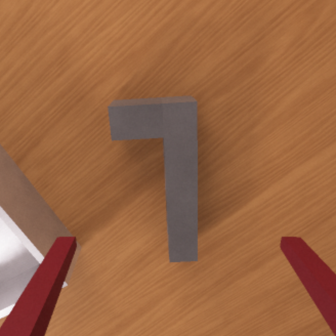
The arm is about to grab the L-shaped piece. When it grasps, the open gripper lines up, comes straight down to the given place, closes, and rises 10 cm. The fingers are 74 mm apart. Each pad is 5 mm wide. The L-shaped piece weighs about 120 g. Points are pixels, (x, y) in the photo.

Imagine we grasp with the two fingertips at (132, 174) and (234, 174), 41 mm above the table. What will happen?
The fingers miss it, and close on air.
